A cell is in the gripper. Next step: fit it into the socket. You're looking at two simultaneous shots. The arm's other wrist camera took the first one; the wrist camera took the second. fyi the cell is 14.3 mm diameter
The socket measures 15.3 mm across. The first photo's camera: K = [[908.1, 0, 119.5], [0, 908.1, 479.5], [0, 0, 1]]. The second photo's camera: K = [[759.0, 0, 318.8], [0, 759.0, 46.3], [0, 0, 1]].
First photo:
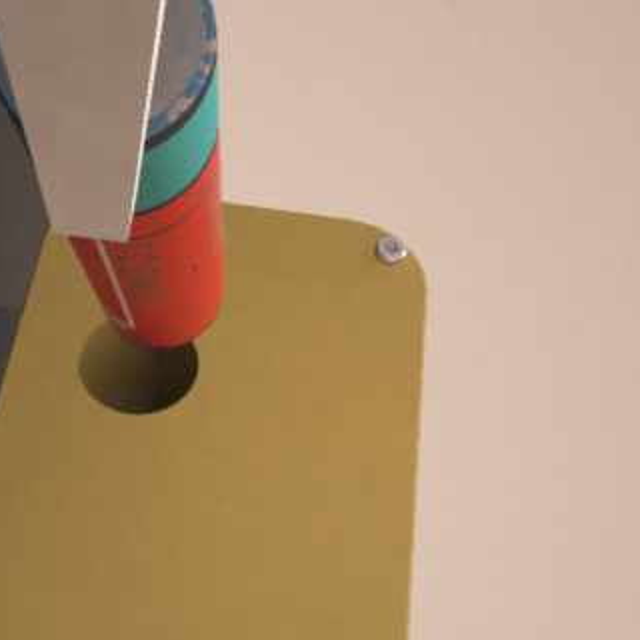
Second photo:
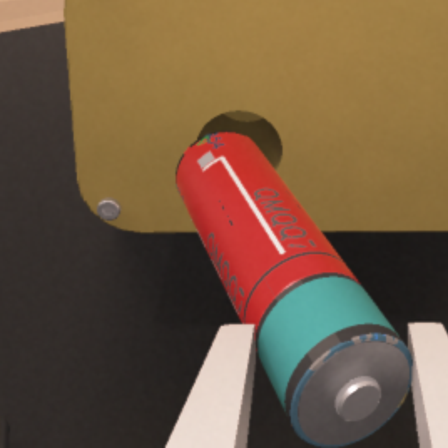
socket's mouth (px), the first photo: [138, 362]
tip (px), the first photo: [162, 289]
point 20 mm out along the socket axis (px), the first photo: [139, 258]
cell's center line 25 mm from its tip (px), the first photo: [140, 201]
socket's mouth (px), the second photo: [239, 150]
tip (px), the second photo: [218, 170]
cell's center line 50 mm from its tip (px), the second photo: [355, 394]
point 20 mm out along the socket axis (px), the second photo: [231, 207]
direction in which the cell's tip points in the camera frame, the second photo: [-0.40, -0.33, 0.86]
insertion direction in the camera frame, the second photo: [-0.05, -0.30, 0.95]
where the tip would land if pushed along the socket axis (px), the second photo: [224, 139]
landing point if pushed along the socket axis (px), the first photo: [159, 348]
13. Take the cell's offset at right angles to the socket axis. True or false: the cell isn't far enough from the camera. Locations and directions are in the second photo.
True
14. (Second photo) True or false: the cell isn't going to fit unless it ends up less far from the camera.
False
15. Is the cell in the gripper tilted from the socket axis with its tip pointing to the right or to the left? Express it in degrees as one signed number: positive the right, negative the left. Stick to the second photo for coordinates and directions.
-21
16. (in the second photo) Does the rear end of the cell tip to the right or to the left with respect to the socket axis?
right
